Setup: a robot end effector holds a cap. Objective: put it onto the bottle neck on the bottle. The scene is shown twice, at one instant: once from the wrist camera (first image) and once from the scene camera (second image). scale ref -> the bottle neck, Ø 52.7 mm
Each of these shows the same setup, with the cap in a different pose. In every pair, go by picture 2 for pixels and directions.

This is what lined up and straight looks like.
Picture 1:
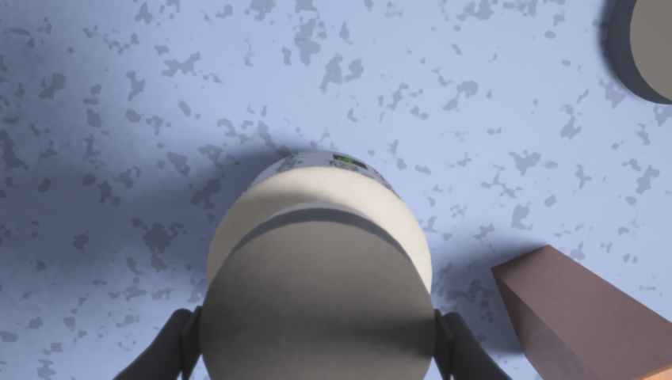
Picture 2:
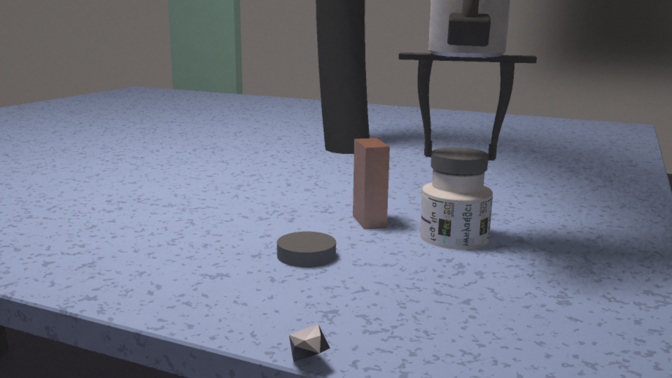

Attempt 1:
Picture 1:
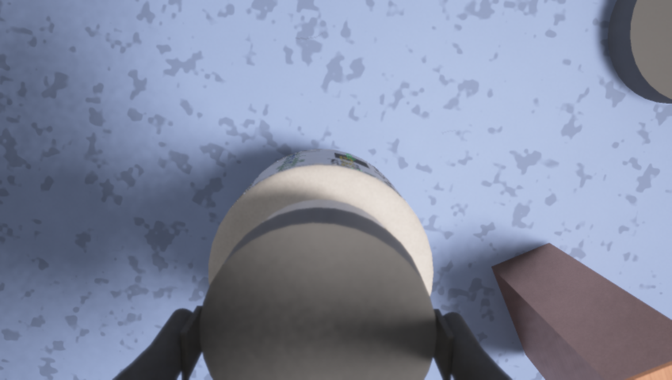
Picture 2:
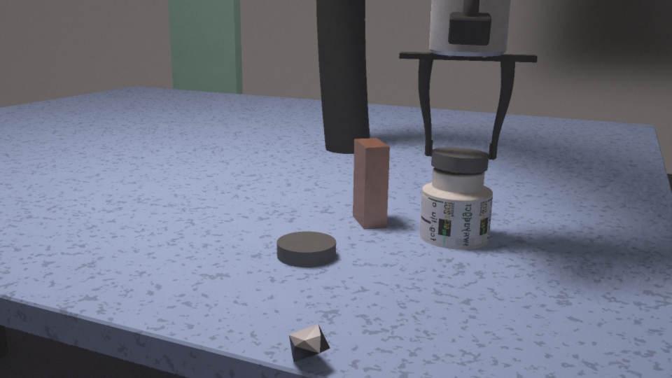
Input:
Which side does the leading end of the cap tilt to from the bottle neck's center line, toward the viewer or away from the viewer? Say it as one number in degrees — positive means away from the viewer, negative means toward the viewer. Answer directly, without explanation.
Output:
-1.9

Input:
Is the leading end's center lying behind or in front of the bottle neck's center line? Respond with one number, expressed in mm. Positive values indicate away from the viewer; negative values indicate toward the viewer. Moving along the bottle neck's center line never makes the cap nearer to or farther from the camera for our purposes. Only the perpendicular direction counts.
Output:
0

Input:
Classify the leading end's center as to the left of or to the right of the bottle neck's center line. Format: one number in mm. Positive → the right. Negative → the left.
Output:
0

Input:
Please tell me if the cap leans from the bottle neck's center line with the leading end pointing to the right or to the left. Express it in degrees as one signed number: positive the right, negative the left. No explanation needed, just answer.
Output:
-1.8

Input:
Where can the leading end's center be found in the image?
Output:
(459, 166)

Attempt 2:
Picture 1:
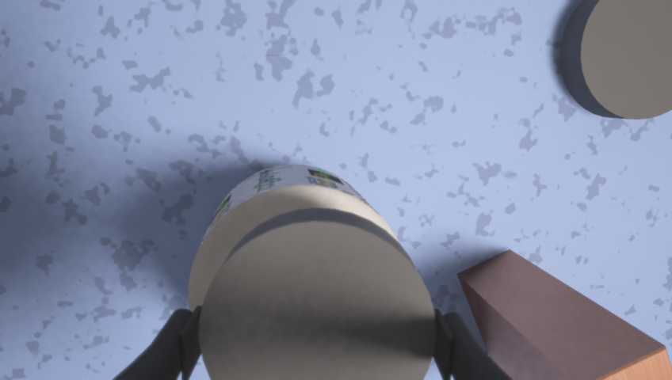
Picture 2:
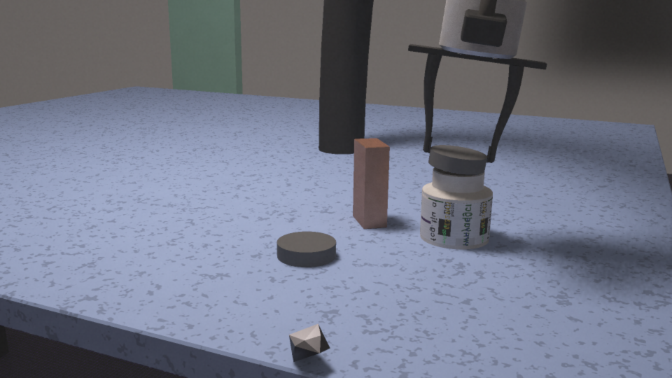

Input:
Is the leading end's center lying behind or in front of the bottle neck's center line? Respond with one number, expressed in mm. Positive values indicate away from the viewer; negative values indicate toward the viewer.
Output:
-6

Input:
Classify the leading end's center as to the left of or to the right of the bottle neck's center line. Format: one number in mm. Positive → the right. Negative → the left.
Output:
-3

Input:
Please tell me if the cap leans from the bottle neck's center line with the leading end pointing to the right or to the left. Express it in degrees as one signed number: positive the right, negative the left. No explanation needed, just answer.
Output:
-6.2

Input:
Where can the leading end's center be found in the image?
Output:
(456, 166)

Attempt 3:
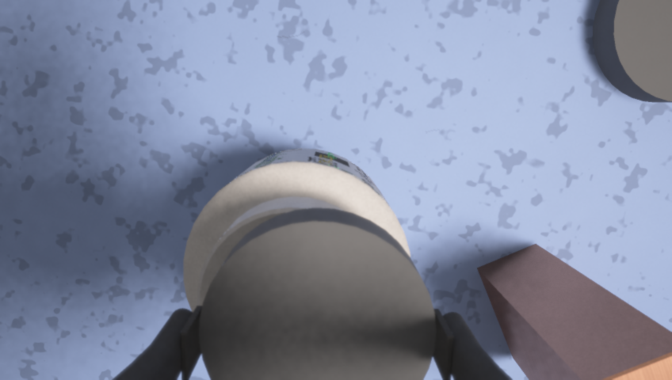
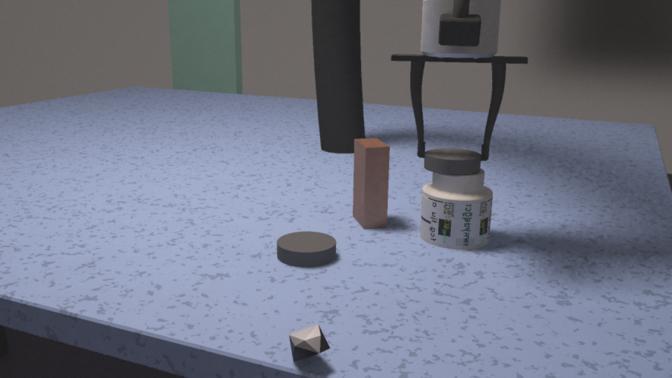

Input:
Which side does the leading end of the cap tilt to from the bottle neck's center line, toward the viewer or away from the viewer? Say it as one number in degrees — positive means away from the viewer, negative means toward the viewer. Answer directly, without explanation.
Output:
-0.8

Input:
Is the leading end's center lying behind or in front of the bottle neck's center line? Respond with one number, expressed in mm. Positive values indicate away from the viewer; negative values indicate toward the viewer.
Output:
2

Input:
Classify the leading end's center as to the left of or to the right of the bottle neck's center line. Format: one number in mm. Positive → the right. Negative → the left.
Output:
-7

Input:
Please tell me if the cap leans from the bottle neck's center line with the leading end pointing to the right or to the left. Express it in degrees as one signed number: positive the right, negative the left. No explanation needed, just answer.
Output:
0.4

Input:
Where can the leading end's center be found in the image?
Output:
(451, 168)

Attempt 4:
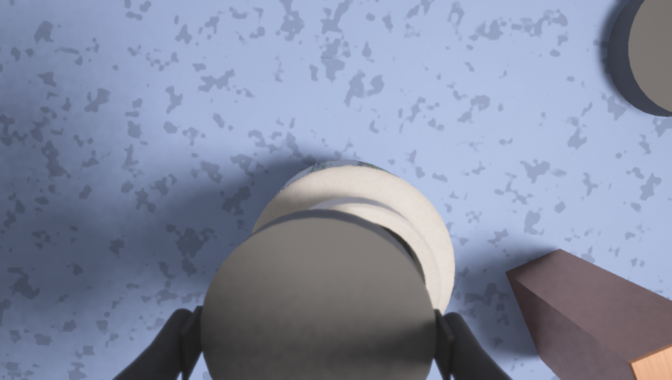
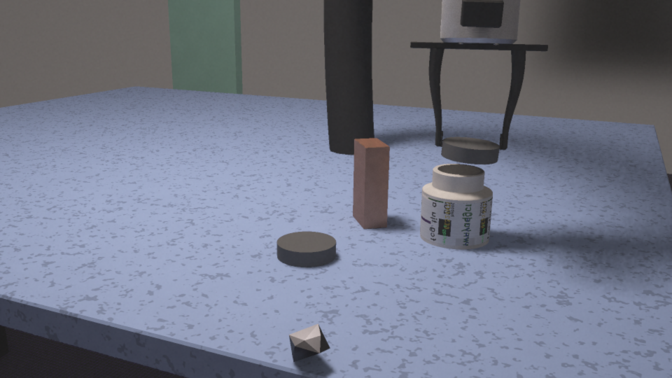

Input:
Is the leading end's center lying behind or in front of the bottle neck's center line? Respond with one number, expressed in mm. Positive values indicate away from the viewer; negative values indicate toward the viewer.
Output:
2

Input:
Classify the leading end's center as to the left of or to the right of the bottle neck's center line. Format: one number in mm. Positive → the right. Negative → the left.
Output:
10

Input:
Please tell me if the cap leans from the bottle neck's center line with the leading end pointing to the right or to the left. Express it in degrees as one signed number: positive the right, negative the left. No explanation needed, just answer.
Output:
-3.5

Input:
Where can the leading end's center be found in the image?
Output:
(469, 157)

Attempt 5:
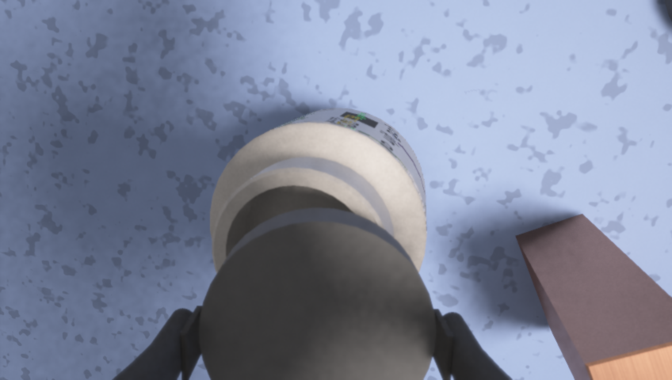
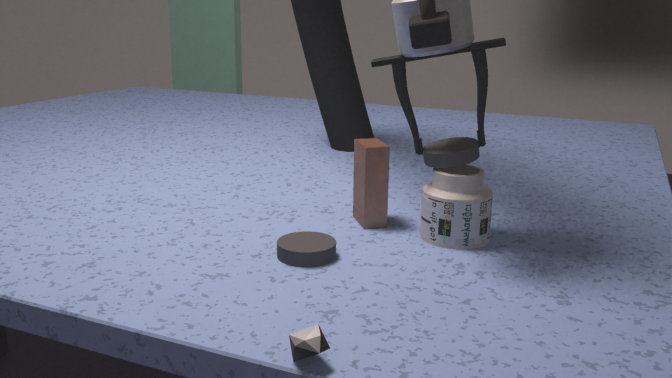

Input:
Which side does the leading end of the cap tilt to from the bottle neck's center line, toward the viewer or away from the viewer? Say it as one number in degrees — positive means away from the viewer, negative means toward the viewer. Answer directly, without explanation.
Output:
4.4

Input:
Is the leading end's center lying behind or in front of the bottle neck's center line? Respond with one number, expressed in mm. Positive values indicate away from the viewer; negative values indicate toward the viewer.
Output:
11

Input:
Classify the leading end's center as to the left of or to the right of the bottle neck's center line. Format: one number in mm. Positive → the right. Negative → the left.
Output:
-8

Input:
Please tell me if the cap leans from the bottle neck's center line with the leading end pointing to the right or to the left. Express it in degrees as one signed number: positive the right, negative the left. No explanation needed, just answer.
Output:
10.8

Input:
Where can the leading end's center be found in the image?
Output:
(451, 158)
